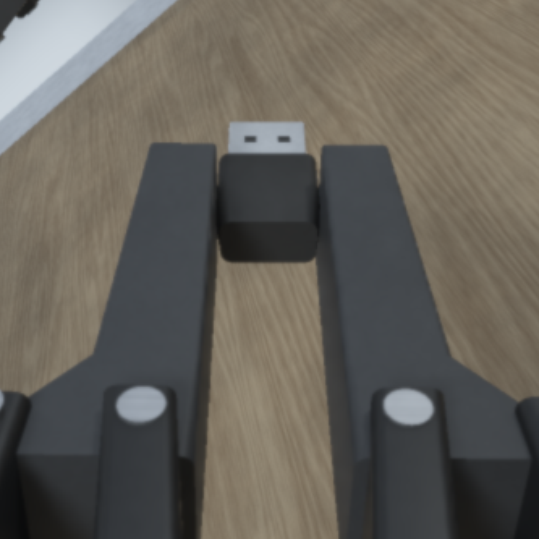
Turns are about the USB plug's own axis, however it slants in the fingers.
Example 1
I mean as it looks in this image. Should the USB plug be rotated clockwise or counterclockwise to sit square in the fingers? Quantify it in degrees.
Clockwise, 1°
